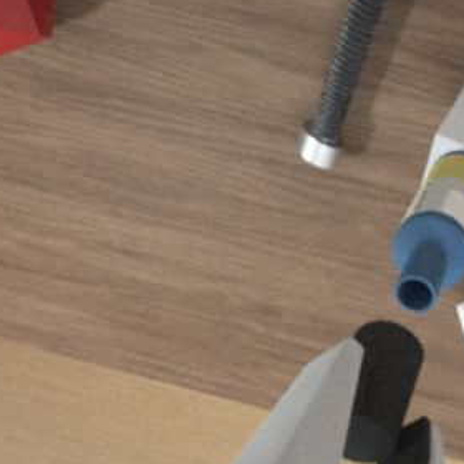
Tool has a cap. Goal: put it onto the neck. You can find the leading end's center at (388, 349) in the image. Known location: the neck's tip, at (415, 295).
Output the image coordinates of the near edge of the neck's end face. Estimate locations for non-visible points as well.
(422, 277)
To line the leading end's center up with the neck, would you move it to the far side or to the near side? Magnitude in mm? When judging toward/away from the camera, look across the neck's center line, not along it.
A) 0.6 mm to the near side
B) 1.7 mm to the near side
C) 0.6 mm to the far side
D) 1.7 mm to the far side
B
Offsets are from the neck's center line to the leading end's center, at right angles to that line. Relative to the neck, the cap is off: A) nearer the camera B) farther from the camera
B
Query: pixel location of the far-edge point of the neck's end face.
(408, 311)
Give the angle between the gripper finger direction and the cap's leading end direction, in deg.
15°
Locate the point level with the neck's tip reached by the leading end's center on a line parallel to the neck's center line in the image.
(409, 298)
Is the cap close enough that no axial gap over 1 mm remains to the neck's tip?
No
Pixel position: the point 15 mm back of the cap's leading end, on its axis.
(367, 400)
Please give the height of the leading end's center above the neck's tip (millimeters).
19.5 mm
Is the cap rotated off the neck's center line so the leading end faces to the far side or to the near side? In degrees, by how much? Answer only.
Near side, 2°
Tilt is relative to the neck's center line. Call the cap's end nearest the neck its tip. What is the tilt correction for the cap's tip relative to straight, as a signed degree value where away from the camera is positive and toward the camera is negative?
+2°
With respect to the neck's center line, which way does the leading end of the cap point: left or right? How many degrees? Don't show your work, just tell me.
0°
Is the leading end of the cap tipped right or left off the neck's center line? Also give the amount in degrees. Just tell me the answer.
0°
